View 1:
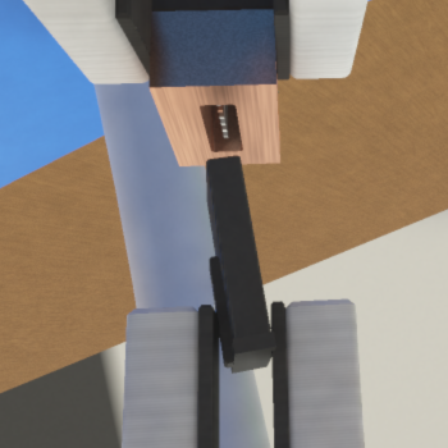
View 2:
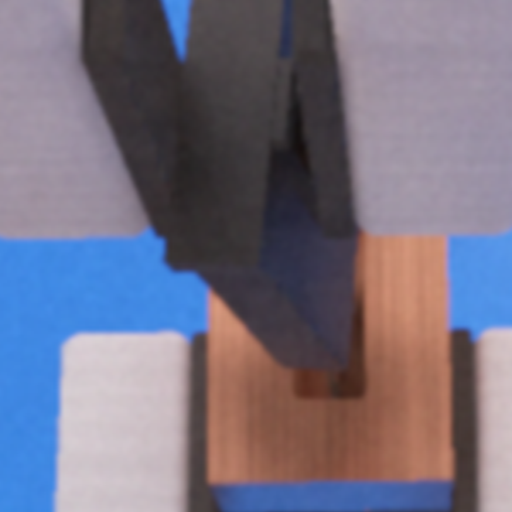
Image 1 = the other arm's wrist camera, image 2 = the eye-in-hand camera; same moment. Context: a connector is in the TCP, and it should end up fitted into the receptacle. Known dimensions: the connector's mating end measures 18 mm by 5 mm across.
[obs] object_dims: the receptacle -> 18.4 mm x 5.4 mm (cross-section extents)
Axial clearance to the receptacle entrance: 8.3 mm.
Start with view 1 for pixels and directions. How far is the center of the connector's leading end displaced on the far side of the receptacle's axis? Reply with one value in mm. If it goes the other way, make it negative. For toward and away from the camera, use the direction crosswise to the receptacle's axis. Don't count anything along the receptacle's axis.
-0.1

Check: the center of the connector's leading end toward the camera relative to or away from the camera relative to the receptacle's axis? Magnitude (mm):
Toward, 0.1 mm

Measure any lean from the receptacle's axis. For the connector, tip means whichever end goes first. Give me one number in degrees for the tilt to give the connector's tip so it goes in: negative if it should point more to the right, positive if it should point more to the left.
-8°

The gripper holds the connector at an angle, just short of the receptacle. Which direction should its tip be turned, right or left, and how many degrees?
Right, 8 degrees

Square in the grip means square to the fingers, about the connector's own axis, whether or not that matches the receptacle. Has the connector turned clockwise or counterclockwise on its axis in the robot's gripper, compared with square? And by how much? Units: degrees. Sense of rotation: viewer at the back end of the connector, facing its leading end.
Clockwise, 6°

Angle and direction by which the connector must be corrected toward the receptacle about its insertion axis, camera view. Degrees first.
6° counterclockwise

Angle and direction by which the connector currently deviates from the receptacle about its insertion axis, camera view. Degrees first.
6° clockwise

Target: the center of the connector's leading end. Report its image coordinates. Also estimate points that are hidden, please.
(222, 178)

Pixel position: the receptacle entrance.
(222, 129)

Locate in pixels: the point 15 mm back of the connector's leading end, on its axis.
(237, 272)

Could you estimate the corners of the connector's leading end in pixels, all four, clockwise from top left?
(205, 158), (240, 154), (236, 196), (206, 200)

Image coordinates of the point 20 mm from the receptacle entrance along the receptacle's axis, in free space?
(223, 252)

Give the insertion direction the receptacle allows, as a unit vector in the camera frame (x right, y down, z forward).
[-0.06, -0.93, 0.35]

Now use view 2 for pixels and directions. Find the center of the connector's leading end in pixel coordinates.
(323, 245)

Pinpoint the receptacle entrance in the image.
(328, 278)

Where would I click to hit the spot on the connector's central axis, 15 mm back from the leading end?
(277, 174)

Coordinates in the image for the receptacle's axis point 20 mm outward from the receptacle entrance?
(313, 189)

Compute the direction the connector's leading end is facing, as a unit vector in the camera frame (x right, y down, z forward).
[0.08, 0.17, 0.98]

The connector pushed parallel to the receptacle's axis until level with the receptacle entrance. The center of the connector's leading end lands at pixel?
(329, 279)

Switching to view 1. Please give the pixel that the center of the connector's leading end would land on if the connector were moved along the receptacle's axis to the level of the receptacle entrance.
(222, 129)

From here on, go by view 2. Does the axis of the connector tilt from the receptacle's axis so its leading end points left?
No
